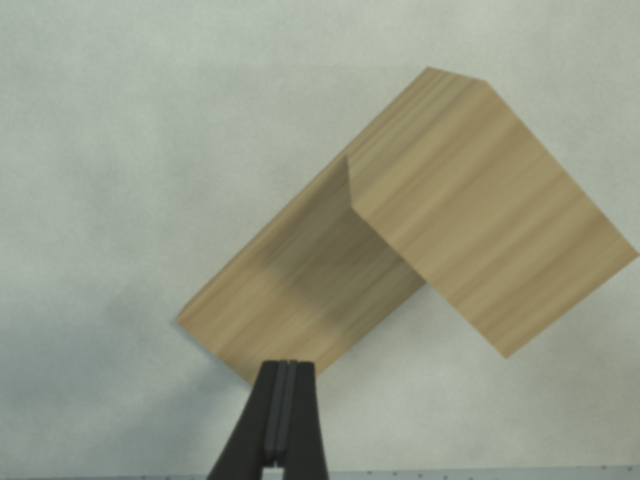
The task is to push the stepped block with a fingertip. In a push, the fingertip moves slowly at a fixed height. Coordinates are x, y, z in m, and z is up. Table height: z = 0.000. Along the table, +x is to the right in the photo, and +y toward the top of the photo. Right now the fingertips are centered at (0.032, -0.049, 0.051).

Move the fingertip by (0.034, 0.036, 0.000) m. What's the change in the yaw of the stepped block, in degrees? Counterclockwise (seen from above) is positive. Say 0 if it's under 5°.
0

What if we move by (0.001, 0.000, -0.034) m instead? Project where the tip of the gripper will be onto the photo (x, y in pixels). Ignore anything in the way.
(300, 308)

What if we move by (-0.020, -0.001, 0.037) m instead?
(169, 472)
